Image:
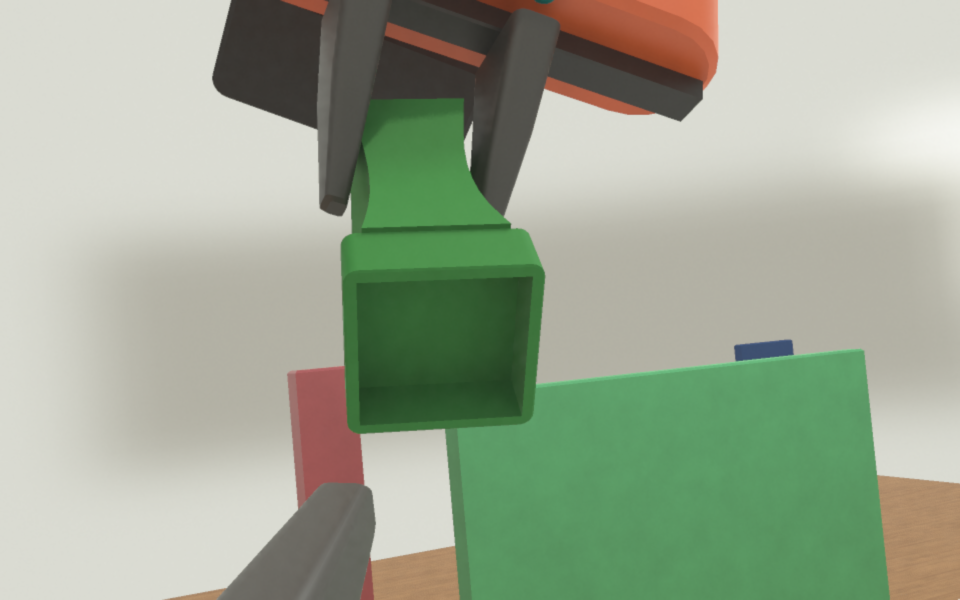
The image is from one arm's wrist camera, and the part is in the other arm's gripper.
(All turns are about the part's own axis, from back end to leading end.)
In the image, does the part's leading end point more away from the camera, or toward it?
Toward
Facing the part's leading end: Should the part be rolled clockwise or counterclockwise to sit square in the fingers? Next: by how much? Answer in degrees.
Clockwise, 19 degrees
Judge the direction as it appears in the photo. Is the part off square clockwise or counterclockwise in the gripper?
Counterclockwise
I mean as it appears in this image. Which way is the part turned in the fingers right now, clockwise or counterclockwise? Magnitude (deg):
Counterclockwise, 19 degrees
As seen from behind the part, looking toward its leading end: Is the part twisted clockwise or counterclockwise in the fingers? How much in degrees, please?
Clockwise, 19 degrees
